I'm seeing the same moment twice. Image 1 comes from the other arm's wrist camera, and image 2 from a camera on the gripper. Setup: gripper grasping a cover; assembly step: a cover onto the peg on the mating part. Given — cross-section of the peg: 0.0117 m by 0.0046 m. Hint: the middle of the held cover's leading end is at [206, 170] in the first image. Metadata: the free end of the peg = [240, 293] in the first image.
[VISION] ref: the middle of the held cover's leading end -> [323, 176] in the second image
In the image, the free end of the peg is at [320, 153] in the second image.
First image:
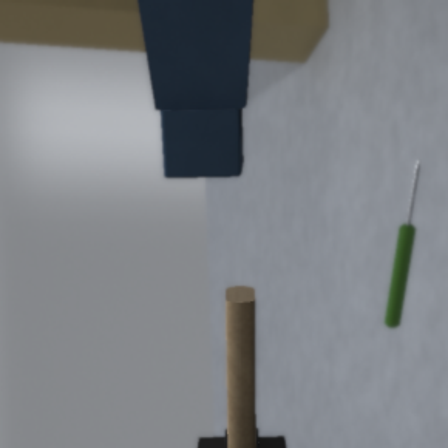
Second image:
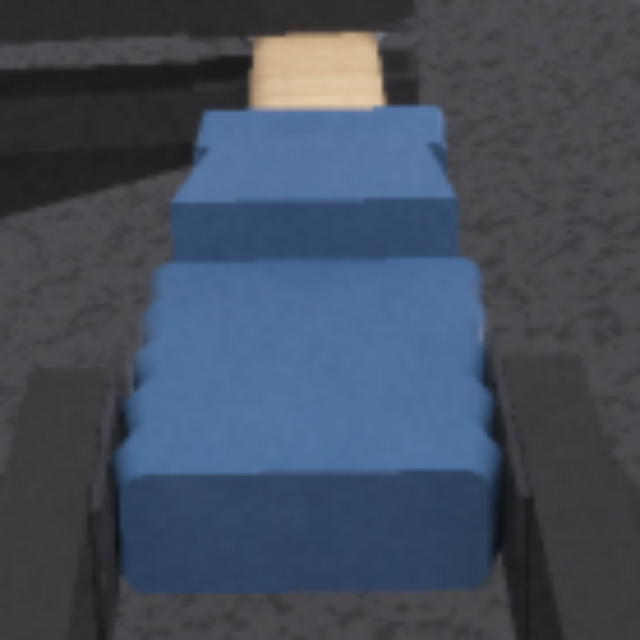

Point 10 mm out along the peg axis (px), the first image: [239, 229]
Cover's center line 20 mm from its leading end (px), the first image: [200, 25]
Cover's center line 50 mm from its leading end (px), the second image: [309, 464]
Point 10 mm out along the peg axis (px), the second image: [322, 196]
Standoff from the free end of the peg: 18.8 mm
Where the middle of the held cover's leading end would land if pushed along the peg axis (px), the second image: [319, 98]
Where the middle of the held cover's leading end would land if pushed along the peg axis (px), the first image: [209, 293]
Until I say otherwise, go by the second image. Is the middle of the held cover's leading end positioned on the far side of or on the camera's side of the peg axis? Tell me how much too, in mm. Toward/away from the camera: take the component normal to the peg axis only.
Camera's side, 4.9 mm
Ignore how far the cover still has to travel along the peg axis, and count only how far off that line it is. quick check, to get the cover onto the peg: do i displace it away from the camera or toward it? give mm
away from the camera, 4.9 mm
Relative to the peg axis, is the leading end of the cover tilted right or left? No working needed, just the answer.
Right
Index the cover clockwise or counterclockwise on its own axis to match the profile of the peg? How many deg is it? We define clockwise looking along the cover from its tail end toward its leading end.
Counterclockwise, 1°
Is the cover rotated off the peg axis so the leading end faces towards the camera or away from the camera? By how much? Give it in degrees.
Away, 1°
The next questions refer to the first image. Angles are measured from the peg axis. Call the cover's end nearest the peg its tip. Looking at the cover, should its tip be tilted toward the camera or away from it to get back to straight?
toward
